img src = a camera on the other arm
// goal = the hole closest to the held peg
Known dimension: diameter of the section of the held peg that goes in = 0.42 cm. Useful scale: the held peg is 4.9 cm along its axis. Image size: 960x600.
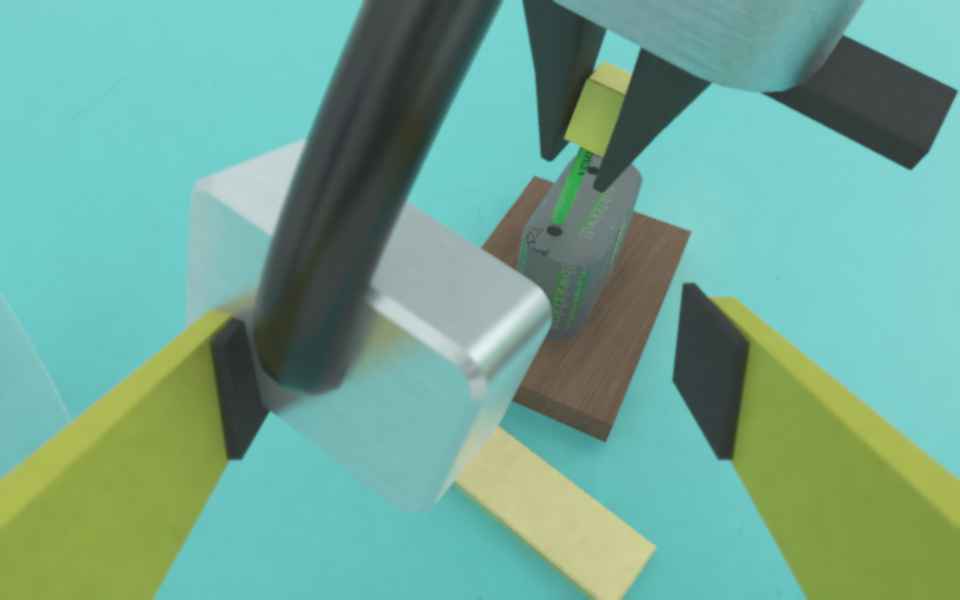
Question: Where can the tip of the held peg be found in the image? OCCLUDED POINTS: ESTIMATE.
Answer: (556, 222)
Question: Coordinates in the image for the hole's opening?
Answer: (554, 230)
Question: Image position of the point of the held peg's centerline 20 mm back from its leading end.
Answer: (578, 170)
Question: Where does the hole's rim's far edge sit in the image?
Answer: (555, 225)
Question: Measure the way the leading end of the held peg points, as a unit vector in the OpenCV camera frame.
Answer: [-0.23, 0.64, 0.73]
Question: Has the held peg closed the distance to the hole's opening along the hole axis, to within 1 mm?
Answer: Yes
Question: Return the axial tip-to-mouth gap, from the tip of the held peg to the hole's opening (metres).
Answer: 0.0004
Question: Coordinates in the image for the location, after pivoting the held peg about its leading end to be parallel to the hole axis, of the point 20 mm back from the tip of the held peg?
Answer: (568, 167)
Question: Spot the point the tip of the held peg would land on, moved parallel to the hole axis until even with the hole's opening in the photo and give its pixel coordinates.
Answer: (556, 223)
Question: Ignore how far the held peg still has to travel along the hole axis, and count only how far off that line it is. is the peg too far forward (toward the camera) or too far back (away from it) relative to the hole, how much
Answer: too far back, 3.3 mm
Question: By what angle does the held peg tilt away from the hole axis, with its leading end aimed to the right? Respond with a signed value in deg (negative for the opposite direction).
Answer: -8
